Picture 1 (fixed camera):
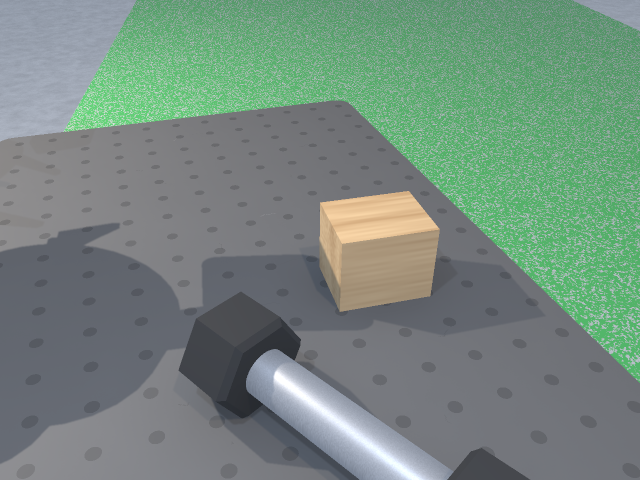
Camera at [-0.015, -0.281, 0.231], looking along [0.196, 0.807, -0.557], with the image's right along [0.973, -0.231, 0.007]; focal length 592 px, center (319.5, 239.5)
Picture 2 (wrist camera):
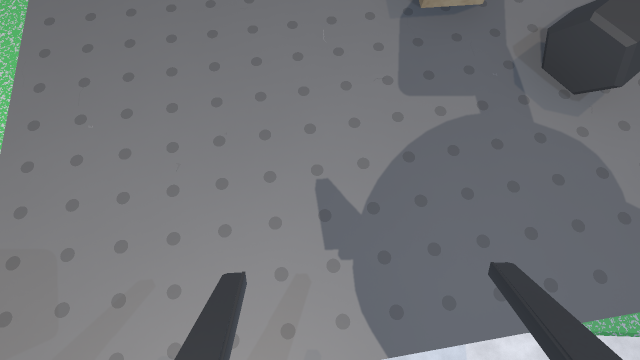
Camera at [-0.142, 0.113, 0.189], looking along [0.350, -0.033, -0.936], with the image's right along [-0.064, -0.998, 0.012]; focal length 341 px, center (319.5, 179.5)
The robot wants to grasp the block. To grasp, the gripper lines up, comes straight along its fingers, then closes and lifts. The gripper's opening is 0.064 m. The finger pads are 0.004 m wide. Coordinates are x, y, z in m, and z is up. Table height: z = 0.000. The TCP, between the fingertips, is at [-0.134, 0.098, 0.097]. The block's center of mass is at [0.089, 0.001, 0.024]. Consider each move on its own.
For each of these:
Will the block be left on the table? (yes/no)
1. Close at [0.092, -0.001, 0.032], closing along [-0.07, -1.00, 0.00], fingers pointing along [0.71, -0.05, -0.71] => no
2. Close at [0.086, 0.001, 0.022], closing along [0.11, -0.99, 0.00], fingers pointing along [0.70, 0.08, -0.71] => no
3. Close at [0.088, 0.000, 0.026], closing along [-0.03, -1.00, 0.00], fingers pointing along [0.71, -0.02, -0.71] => no
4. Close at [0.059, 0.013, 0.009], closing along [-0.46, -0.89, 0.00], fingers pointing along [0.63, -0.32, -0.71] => yes
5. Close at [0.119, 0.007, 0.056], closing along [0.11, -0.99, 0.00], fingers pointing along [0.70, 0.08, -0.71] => yes
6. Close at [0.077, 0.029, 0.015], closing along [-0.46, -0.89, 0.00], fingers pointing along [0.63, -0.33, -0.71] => yes
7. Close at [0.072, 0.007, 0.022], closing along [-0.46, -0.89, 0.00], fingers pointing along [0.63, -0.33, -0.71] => yes
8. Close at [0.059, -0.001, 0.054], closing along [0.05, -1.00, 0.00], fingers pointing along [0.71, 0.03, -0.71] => yes
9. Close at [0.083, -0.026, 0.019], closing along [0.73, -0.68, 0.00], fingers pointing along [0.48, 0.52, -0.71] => yes
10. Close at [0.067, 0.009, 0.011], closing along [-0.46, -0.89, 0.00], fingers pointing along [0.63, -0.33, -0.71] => yes
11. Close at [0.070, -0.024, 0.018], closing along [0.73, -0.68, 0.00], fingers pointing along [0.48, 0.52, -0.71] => yes
